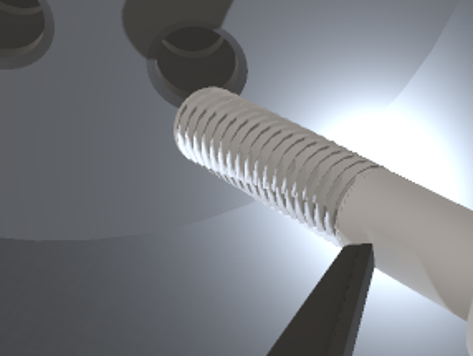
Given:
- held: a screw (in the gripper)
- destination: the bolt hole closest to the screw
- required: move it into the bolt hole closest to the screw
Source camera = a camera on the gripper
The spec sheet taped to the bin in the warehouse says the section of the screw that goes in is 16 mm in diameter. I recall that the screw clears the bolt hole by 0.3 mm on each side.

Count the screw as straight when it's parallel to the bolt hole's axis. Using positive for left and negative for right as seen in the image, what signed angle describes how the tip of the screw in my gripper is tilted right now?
30°
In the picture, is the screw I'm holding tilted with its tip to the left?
Yes
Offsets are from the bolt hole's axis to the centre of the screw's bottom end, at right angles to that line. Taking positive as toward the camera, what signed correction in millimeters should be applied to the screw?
+4.6 mm
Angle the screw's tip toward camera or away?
away
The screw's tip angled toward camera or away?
toward
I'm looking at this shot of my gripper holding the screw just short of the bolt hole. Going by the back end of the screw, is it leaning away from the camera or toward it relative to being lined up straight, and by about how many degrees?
Away from the camera, 2°
